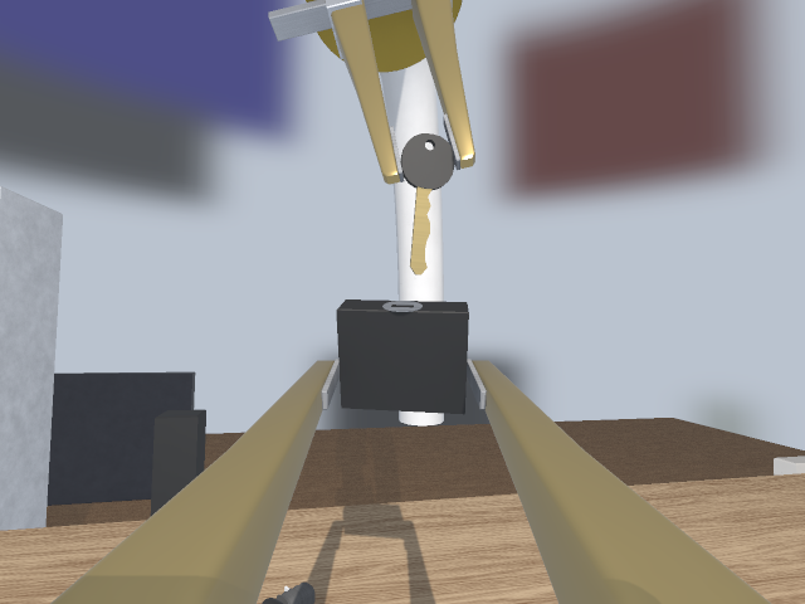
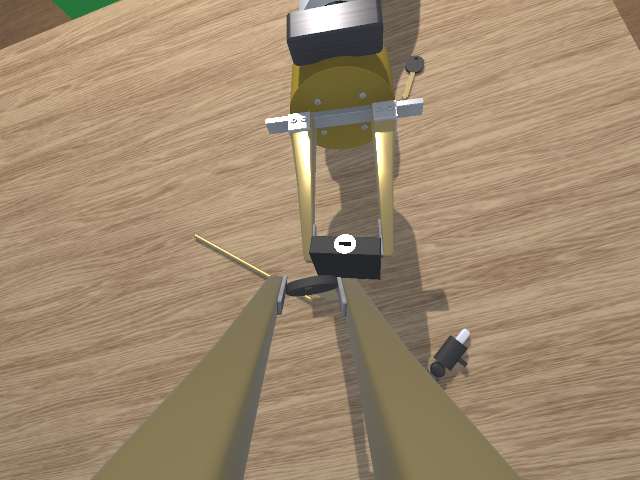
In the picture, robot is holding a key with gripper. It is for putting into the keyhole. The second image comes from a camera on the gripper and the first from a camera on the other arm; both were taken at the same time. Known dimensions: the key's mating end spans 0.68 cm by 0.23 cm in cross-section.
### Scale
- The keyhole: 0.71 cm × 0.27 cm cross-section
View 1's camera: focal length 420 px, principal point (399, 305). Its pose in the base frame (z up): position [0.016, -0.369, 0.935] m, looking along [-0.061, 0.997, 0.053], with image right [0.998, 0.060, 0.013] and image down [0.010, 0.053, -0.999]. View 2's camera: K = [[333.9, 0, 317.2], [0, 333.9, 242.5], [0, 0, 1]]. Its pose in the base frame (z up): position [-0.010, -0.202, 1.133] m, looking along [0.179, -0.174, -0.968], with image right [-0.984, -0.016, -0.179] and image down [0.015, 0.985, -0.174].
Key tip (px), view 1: (417, 274)
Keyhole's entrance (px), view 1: (402, 306)
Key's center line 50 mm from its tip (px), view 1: (429, 146)
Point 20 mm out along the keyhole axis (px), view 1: (402, 243)
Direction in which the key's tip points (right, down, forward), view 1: [-0.08, 1.00, 0.04]
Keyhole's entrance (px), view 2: (345, 243)
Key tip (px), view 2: (334, 297)
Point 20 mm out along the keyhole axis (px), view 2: (341, 225)
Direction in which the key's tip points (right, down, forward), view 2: [0.25, 0.26, 0.93]
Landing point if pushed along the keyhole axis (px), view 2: (335, 299)
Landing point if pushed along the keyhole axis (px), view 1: (417, 282)
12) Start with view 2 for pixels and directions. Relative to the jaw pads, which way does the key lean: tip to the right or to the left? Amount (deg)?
Right, 16°
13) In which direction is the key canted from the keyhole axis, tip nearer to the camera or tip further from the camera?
Further
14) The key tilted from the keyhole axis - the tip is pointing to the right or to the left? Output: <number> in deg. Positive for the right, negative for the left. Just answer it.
8
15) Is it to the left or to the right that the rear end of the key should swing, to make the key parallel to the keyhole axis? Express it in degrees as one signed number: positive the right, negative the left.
8
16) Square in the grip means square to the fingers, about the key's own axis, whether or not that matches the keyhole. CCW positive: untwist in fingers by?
-11°
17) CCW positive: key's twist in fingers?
+11°
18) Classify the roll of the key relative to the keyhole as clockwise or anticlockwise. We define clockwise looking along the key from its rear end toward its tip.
Anticlockwise
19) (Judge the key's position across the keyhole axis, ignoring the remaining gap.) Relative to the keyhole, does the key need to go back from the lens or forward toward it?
Back from the lens, 32 mm.
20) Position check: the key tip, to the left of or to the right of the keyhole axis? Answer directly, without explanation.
Left
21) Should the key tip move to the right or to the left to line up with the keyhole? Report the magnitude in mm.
Right, 13 mm
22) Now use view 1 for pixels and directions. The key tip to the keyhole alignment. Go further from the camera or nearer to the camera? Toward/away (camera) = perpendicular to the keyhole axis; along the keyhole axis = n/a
Nearer
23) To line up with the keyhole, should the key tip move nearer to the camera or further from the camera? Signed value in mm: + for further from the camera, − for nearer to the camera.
-34
